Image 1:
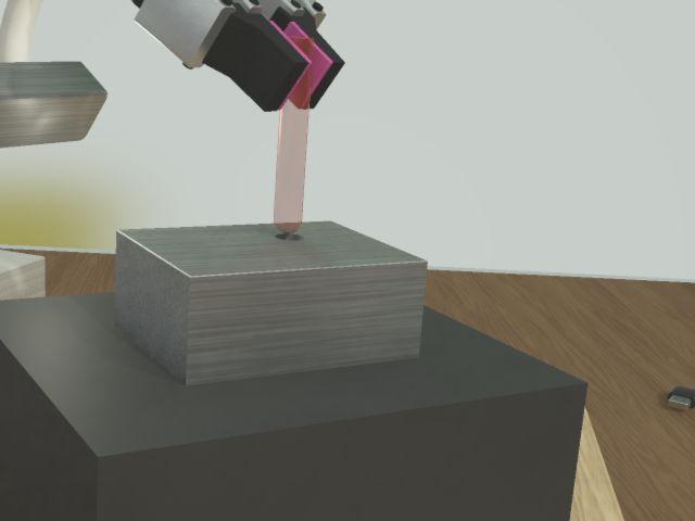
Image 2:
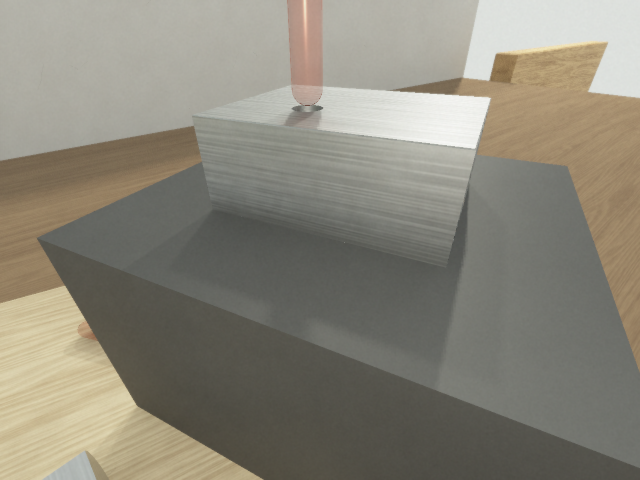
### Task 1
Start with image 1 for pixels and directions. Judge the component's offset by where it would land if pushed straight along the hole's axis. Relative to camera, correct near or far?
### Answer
Near

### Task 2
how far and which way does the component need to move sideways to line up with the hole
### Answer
1.2 mm right

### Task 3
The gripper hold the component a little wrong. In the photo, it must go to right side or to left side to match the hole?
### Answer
Right side

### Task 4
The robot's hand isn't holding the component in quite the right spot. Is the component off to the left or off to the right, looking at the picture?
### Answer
It's off to the left.
